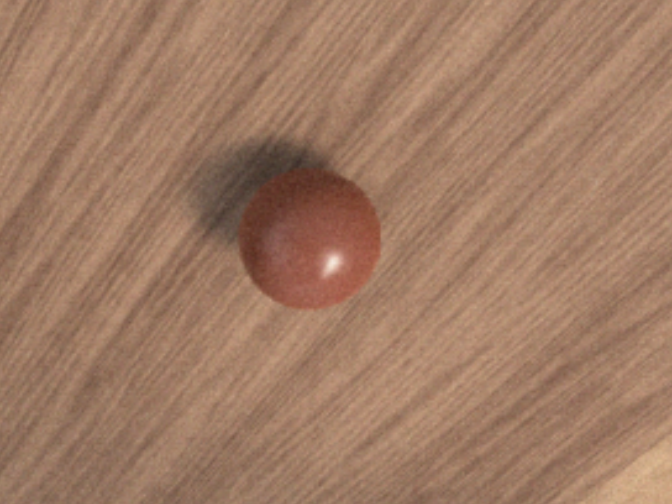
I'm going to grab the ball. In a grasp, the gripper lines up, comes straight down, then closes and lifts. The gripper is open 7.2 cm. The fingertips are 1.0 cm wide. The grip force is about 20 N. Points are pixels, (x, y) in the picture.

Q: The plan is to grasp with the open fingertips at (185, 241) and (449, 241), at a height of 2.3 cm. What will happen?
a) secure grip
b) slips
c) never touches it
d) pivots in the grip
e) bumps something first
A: a
